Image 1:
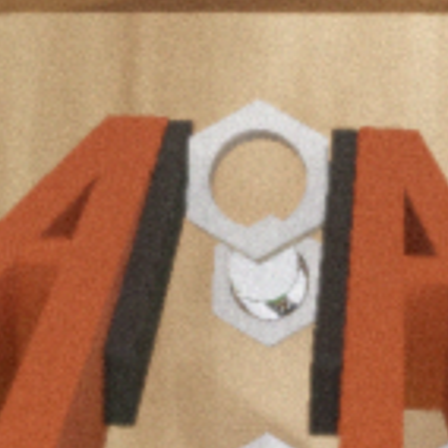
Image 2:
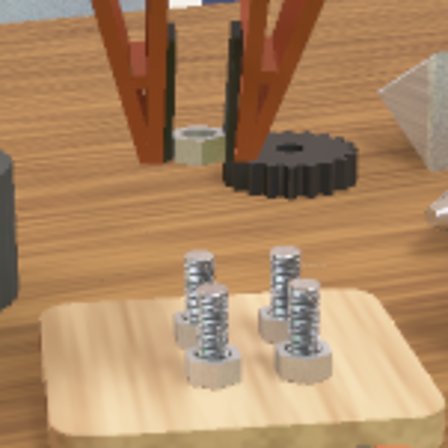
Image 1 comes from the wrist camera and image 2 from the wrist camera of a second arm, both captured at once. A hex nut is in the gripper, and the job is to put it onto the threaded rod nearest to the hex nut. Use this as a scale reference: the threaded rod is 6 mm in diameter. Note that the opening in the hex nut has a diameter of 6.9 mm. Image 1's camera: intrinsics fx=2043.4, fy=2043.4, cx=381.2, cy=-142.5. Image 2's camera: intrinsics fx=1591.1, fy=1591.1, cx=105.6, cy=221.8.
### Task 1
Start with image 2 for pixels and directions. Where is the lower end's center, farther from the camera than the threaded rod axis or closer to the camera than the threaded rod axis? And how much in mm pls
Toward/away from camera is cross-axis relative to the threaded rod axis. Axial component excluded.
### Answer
farther, 4 mm
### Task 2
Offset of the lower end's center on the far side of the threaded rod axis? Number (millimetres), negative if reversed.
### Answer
4
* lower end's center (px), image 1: (261, 187)
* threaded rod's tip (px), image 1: (263, 266)
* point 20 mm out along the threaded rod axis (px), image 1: (251, 239)
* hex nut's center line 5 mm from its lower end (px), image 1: (258, 178)
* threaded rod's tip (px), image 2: (199, 255)
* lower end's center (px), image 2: (198, 159)
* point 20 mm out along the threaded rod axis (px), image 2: (198, 154)
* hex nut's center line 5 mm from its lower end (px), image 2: (198, 133)
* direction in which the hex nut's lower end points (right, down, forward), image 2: [0.03, 0.95, 0.32]
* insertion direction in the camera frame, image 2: [0.03, 0.95, 0.31]
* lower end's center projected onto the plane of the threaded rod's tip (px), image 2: (199, 248)
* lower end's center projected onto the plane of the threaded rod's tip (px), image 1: (270, 217)
